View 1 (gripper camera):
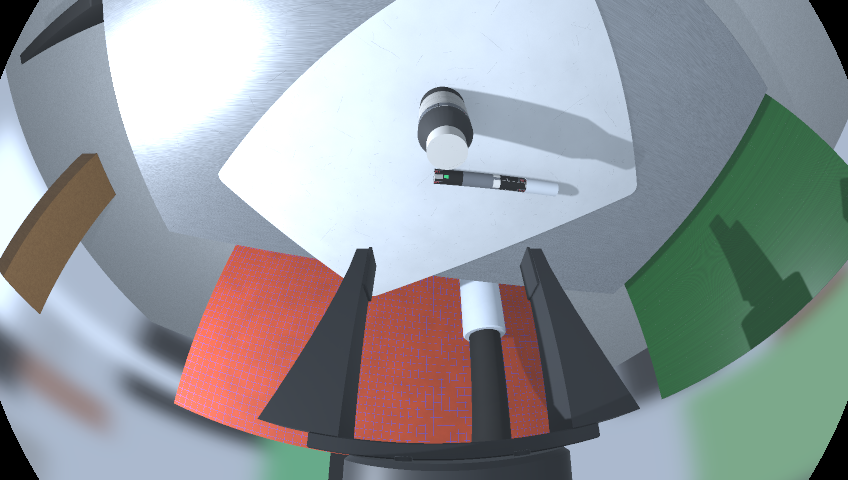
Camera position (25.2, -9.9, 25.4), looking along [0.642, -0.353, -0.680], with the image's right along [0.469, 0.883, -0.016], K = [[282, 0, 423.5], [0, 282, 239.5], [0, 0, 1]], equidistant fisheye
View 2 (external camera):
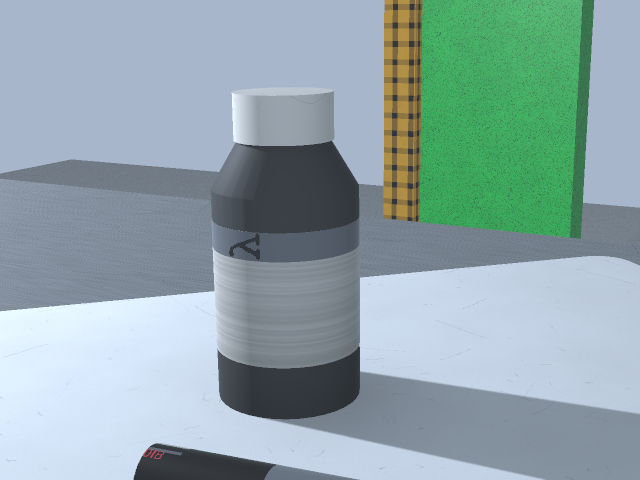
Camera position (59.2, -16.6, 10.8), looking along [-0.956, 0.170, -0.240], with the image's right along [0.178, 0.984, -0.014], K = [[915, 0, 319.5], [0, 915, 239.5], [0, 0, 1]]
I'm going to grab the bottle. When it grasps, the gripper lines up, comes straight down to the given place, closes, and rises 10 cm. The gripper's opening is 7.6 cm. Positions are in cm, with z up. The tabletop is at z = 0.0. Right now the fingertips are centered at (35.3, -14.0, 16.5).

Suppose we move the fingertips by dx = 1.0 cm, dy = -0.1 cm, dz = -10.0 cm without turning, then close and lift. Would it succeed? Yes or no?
No

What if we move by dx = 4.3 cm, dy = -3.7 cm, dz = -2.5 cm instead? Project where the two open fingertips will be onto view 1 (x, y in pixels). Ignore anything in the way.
(372, 278) and (479, 279)

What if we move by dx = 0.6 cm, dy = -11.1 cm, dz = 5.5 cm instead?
(241, 370) and (346, 388)

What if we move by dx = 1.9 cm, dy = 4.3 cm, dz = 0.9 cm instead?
(471, 268) and (606, 265)

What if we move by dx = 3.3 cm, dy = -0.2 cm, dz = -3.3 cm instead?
(408, 246) and (520, 246)

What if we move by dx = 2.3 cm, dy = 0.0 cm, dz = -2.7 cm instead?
(401, 243) and (521, 243)

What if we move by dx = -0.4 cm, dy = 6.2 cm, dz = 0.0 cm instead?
(489, 208) and (630, 213)

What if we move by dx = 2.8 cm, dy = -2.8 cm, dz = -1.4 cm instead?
(367, 277) and (486, 277)

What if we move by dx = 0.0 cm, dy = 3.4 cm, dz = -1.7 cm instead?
(435, 210) and (573, 213)
